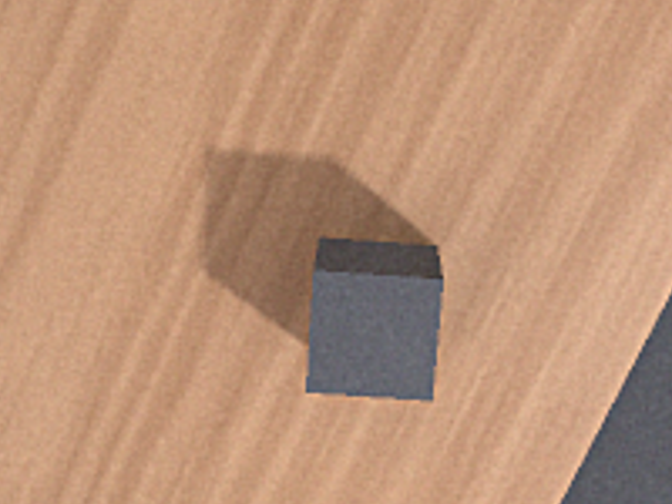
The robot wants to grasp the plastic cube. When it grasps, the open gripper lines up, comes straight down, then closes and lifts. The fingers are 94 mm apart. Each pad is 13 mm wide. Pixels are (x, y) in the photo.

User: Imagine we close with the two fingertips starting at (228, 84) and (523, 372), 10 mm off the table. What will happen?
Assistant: It slips out as the fingers close.
